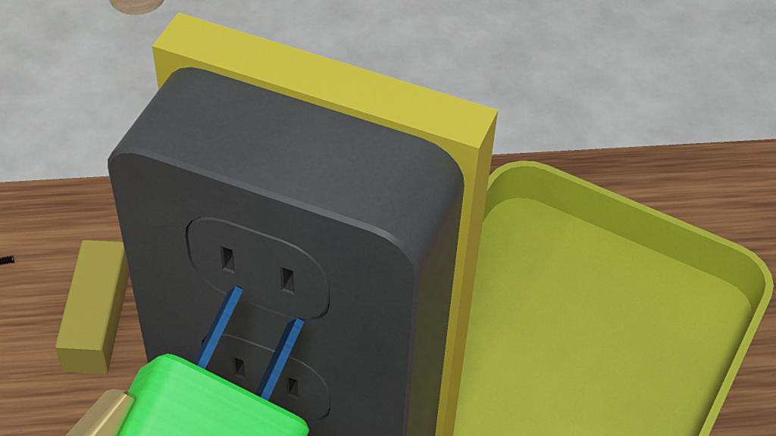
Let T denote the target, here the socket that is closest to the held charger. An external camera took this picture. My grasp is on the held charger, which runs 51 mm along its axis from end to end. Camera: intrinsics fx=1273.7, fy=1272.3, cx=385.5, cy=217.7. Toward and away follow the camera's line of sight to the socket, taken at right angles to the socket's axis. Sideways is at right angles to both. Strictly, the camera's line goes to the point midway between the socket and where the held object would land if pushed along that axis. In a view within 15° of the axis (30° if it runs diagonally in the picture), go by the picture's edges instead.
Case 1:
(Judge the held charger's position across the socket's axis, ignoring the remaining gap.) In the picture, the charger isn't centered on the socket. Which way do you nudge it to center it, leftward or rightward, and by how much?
Leftward, 4.9 mm
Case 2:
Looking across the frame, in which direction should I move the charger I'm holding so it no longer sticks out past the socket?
To the left.
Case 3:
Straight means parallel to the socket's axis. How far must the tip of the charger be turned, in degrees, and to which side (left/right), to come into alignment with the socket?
5 degrees, right
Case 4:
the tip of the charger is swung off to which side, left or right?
left
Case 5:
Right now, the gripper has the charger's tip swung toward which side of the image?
Left
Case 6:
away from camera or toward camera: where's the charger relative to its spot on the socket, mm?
toward camera, 6.1 mm
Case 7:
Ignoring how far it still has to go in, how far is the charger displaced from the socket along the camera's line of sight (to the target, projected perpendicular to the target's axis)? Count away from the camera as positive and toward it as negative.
-6.1 mm
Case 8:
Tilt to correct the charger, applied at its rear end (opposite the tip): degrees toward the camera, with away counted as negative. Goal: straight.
16°
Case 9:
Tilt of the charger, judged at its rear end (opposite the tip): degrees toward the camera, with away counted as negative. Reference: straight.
-16°
